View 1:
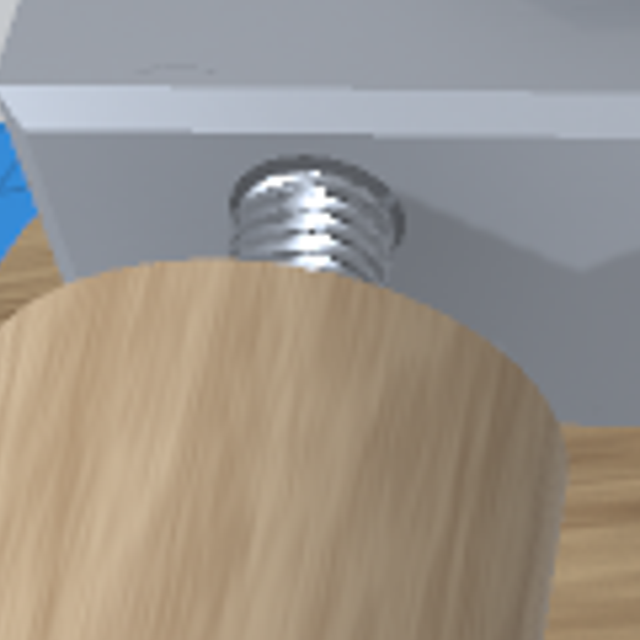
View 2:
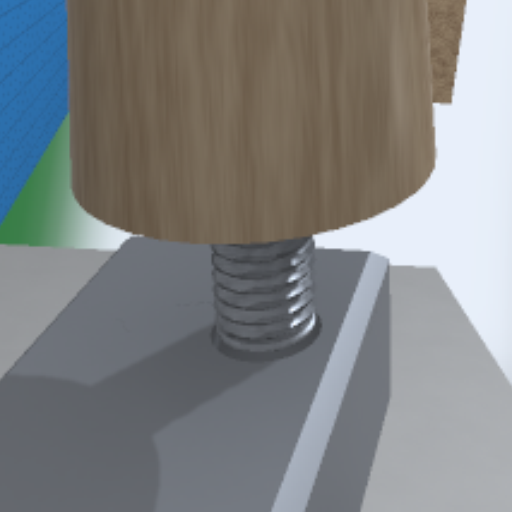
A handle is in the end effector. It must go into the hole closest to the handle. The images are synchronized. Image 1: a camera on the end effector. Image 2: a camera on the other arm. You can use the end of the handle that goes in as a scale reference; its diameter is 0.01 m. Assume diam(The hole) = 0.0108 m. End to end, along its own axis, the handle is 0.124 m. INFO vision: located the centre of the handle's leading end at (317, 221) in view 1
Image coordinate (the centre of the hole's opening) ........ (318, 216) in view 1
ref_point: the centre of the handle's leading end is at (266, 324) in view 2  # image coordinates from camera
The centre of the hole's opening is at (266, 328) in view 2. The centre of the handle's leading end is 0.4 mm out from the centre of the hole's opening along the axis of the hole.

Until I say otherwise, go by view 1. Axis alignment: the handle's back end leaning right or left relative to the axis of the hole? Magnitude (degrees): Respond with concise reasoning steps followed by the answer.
Tip at (317, 221)
20 mm back along its center line: (266, 487)
If it were straight, that would be at (267, 486)
The difference has a component of 0.6 px left
At about 18.34 px/mm, that's 0.6 / 18.34 = 0.0 mm
Its back end leans asin(0.0 / 20) = 0° that way
Answer: 0°
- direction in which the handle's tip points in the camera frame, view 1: [0.01, -0.77, 0.64]
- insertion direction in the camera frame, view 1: [0.00, -0.77, 0.64]
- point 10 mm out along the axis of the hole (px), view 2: (262, 236)
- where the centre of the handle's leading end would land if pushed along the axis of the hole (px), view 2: (266, 328)
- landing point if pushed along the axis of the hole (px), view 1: (318, 216)
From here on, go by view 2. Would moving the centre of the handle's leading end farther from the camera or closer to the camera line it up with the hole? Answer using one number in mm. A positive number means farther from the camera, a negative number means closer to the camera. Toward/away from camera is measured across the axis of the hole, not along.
0.0
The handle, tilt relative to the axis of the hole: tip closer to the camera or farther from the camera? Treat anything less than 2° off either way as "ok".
ok
